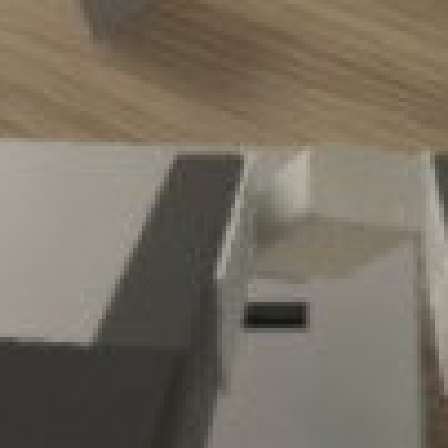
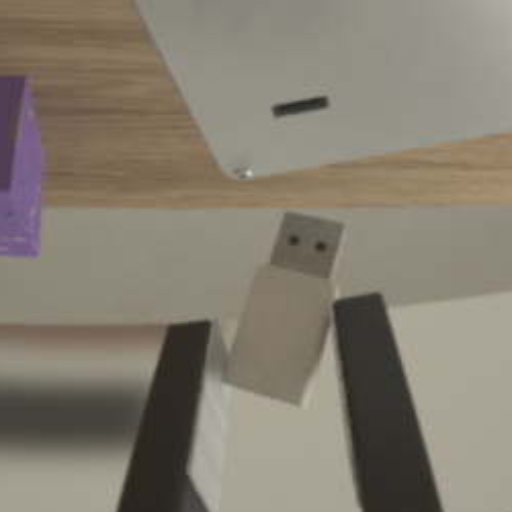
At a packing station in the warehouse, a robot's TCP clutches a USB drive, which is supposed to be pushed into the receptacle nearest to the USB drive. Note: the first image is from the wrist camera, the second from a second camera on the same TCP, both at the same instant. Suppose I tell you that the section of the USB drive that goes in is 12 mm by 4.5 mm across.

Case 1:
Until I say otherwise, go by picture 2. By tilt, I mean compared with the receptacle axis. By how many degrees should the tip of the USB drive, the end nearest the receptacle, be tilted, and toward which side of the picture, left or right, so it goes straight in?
24.0° to the left
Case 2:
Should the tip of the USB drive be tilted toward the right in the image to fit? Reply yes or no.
no
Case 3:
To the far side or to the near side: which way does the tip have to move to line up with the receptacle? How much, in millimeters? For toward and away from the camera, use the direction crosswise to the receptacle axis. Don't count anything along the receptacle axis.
near side, 0.1 mm
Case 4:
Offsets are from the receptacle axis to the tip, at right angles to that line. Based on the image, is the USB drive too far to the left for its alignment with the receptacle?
Yes
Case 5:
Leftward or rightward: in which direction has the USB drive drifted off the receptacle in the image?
Leftward
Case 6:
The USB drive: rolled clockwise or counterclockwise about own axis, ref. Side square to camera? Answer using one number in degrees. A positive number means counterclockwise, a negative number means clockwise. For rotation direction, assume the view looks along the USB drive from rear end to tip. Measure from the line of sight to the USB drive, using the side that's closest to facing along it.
10.4
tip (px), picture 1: (263, 264)
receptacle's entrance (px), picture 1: (269, 316)
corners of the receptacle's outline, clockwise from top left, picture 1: (230, 300), (309, 302), (308, 331), (229, 329)
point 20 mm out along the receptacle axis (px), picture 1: (260, 279)
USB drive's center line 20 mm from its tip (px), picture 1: (320, 223)
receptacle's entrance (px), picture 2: (300, 106)
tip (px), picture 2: (316, 220)
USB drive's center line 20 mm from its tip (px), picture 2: (287, 318)
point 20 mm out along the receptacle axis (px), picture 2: (315, 189)
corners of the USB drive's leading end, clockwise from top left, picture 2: (285, 209), (345, 222), (346, 231), (288, 218)
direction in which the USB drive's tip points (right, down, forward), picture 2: [0.28, -0.86, 0.43]
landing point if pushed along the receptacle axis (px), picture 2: (296, 107)
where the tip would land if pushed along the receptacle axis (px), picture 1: (275, 315)
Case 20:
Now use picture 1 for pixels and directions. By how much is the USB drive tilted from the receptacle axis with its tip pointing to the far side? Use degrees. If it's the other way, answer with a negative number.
7.7
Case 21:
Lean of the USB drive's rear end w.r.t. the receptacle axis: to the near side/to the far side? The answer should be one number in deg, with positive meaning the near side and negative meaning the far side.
7.7
